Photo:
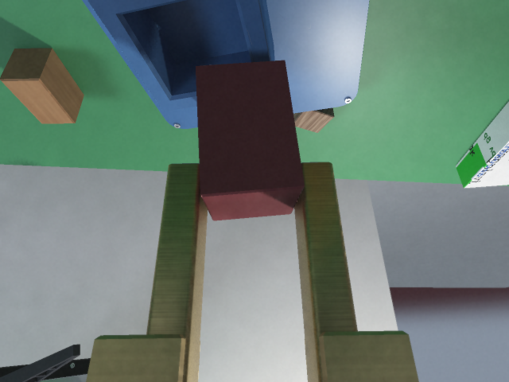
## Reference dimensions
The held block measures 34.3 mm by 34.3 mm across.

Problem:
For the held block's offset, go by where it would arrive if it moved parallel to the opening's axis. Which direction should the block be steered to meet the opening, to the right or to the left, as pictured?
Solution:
It should be steered to the left.
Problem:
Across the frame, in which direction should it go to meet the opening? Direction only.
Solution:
left
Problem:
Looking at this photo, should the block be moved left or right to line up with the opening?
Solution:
It should be moved left.
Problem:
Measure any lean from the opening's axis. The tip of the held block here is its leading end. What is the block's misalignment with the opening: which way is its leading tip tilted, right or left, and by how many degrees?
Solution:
Left, 5.6 degrees
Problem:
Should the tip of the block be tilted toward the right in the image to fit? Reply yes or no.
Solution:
yes
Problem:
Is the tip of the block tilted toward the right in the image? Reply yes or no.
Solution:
no
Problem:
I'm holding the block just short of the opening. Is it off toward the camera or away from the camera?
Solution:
It's off away from the camera.
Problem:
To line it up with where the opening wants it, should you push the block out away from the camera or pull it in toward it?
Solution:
Pull in
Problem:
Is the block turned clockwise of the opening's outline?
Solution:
Yes.
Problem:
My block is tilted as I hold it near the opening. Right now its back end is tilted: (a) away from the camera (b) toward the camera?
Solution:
a
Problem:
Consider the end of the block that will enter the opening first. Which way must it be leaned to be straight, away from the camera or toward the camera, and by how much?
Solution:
Away from the camera, 7.3°
